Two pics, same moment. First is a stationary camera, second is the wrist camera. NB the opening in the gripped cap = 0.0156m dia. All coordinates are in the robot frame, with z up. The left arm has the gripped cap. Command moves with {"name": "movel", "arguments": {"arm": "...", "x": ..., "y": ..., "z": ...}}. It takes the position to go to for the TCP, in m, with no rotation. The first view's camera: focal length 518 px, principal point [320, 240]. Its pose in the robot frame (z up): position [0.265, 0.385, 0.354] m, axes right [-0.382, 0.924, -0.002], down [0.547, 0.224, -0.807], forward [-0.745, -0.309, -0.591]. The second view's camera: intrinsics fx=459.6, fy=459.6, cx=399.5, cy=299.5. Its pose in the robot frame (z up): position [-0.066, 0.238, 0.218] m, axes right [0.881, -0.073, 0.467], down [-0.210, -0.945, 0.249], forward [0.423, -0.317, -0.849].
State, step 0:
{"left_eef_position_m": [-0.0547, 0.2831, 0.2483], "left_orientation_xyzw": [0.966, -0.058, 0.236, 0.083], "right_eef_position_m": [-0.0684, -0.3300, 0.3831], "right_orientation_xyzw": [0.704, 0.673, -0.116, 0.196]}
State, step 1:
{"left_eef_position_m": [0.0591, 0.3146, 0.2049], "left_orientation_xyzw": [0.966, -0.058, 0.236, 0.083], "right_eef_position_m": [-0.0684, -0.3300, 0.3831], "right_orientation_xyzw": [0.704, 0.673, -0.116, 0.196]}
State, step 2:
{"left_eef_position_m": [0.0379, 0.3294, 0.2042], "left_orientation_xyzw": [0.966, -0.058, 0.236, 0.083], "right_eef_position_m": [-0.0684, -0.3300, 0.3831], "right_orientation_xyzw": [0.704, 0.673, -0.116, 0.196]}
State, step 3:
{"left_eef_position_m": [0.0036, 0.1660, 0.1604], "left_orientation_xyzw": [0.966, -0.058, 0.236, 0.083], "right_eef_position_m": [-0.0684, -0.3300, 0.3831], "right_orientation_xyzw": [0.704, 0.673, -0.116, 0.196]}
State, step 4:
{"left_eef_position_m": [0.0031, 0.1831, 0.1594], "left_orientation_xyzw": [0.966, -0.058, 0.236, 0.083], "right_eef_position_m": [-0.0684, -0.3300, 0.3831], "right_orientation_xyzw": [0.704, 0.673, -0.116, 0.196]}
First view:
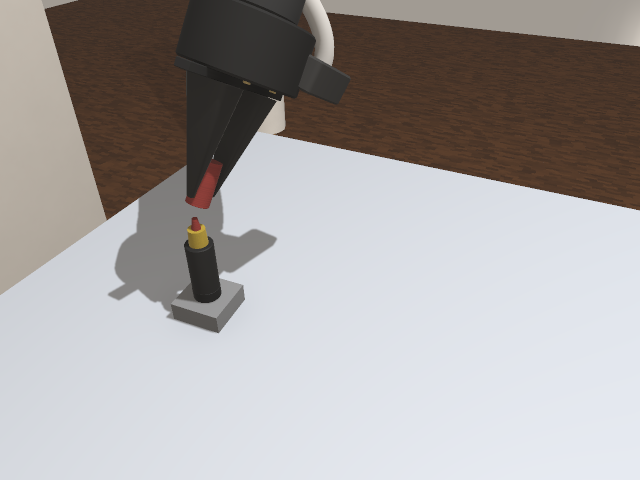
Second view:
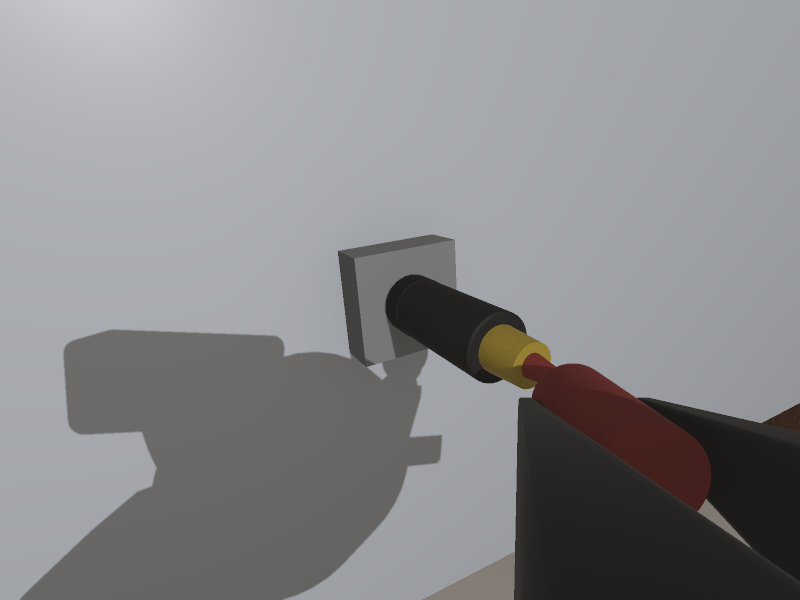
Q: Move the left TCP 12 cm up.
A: {"name": "movel", "arguments": {"arm": "left", "x": 0.0031, "y": 0.1831, "z": 0.2794}}
